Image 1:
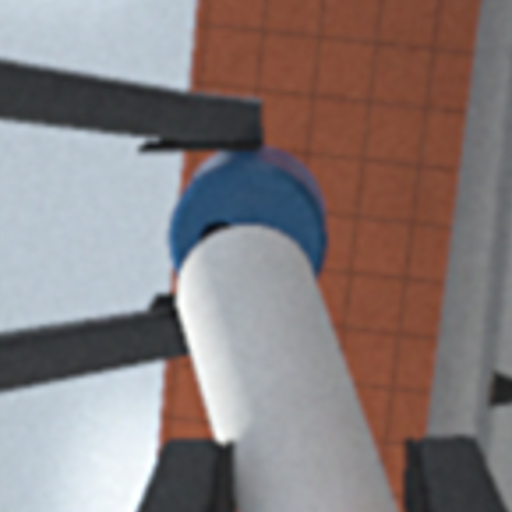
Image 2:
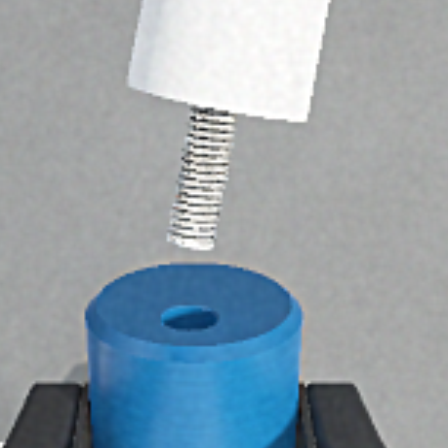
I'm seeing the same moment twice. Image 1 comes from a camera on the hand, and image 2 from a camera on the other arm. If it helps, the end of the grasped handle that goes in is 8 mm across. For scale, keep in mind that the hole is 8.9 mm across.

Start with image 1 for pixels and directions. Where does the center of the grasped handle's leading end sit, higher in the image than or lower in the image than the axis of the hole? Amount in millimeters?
0.0 mm

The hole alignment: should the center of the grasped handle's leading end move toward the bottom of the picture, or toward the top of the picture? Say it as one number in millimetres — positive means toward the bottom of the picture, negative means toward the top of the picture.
0.0

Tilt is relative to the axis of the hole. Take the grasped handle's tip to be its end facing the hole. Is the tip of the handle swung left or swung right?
It's swung left.

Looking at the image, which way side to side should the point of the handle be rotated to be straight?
Right

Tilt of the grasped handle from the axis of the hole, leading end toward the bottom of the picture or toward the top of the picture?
Up

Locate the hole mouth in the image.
[219, 240]

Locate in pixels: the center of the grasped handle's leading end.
[232, 250]

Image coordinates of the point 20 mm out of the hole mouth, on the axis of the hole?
[213, 258]

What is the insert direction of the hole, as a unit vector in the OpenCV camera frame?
[0.00, -0.34, 0.94]

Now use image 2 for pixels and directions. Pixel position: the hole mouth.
[189, 317]

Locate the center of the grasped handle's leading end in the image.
[189, 242]

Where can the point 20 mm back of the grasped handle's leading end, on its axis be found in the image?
[213, 117]

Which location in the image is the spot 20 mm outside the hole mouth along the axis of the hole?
[189, 200]

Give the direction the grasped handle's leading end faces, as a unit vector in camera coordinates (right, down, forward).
[-0.19, 0.92, 0.34]

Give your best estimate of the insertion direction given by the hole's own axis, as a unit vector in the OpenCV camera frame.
[0.00, 0.86, 0.51]

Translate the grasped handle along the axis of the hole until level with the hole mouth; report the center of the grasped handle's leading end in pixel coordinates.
[190, 307]

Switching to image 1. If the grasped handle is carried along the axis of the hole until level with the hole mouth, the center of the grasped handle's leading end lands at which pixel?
[235, 240]
